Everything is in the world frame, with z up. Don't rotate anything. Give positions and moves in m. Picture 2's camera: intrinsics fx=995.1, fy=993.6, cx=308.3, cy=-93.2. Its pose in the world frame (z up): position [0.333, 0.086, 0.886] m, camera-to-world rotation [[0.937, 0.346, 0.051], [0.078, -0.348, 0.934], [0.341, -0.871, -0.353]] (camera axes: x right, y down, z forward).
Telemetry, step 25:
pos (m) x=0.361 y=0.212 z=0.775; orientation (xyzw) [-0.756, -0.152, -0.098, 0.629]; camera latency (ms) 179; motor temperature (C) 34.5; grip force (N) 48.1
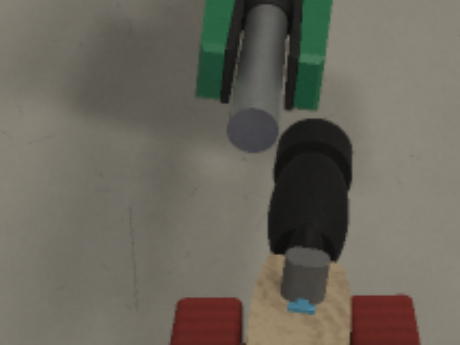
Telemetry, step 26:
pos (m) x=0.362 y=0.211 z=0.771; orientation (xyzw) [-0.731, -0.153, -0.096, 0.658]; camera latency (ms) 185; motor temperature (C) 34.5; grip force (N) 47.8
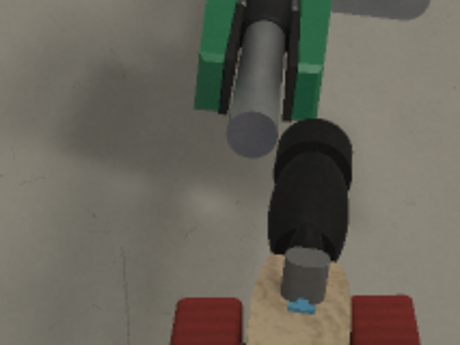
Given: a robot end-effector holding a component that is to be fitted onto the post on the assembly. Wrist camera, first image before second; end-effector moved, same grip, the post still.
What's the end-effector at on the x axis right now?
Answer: 0.362
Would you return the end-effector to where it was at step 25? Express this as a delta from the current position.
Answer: x=-0.001 y=0.001 z=0.004
